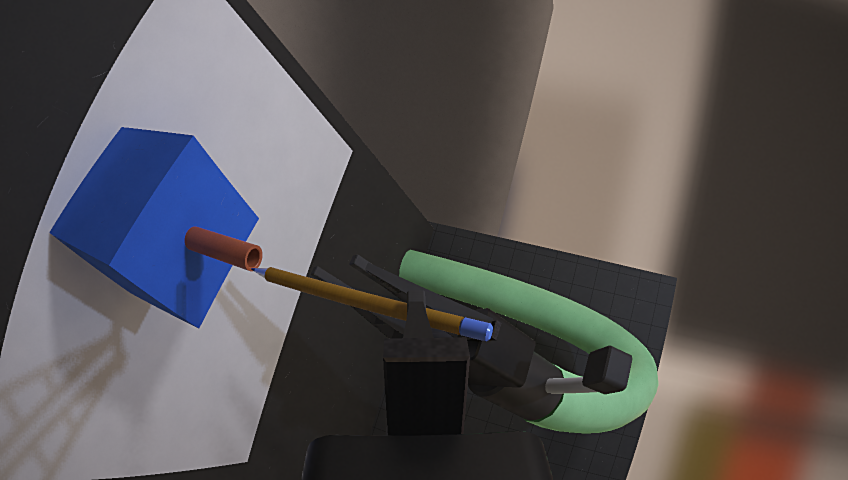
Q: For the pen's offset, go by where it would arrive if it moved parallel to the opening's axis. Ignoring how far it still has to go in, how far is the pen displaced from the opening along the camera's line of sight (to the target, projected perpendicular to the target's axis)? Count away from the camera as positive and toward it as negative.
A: -9.4 mm

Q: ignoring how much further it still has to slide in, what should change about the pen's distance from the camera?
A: make it farther

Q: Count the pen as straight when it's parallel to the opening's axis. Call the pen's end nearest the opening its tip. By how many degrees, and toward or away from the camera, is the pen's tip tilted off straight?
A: 2.6 degrees, away from the camera.

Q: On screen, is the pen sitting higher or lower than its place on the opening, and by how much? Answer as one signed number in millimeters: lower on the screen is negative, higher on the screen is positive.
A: -5.7 mm

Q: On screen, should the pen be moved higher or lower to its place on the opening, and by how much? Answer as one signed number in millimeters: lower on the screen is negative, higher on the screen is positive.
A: +5.7 mm

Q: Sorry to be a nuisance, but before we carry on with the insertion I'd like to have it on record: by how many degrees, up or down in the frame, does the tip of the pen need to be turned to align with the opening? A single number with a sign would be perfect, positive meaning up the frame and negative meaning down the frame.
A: +1.7°
